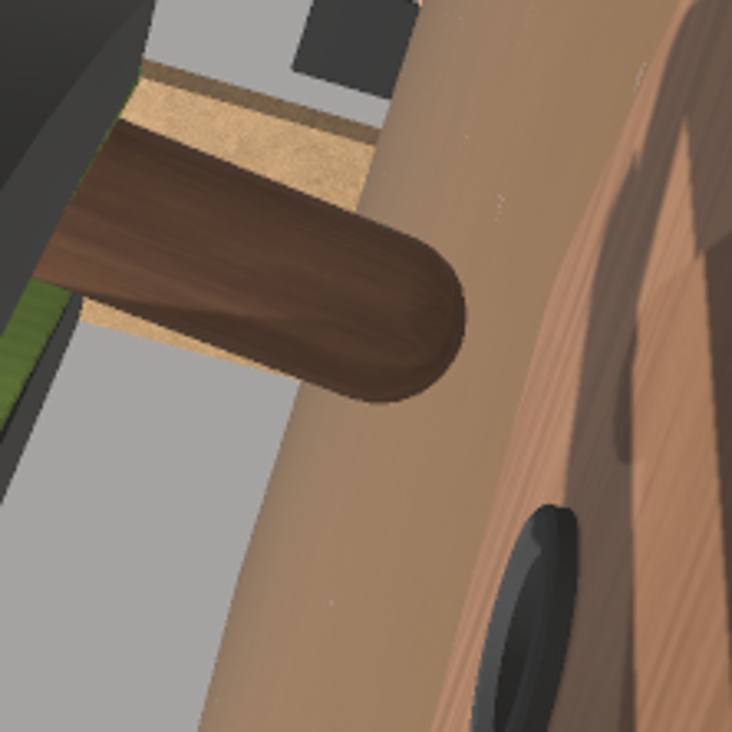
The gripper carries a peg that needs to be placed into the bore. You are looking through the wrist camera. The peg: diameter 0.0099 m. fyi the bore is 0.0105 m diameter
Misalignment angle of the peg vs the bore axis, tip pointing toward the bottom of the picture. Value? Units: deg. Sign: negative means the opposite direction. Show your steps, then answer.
Tip at [457, 346]
20 mm back along its center line: [141, 221]
If it were straight, that would be at [129, 254]
The difference has a component of 31.3 px toward the top of the picture
At about 17.96 px/mm, that's 31.3 / 17.96 = 1.7 mm
Its back end leans asin(1.7 / 20) = 5° that way, so its tip points toward the bottom of the picture
=> 5
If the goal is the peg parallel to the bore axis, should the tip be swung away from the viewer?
No
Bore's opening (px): [507, 644]
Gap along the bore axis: 7.5 mm
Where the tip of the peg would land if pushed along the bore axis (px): [576, 379]
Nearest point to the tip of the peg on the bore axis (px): [381, 612]
